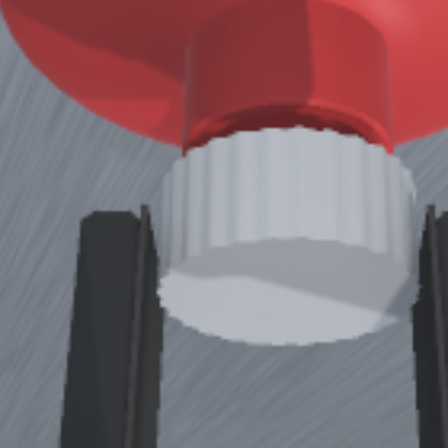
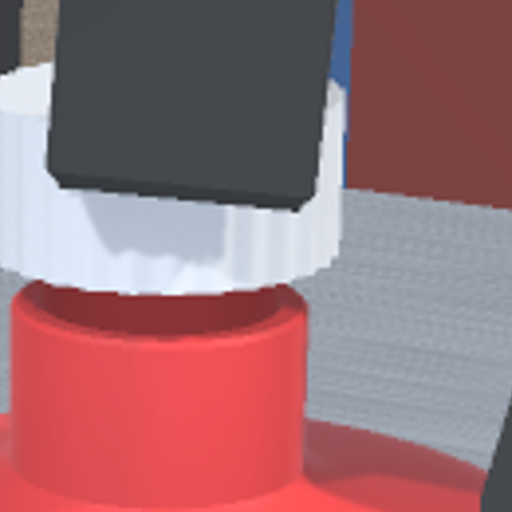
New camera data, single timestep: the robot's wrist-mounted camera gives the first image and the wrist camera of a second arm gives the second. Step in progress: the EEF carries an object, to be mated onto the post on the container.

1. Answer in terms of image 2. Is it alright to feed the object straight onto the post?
Yes. It's lined up and straight, so push it straight on.
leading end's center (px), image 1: (287, 194)
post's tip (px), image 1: (288, 160)
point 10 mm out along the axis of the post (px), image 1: (288, 236)
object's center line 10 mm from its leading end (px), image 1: (288, 273)
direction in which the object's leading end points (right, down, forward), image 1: [-0.01, -0.91, 0.41]
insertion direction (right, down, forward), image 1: [-0.01, -0.91, 0.42]
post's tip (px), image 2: (159, 299)
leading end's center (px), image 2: (160, 245)
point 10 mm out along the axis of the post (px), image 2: (162, 181)
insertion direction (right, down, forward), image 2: [0.00, 0.94, 0.33]
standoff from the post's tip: 4.6 mm
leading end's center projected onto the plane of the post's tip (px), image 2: (159, 299)
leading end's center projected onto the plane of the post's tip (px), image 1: (287, 160)
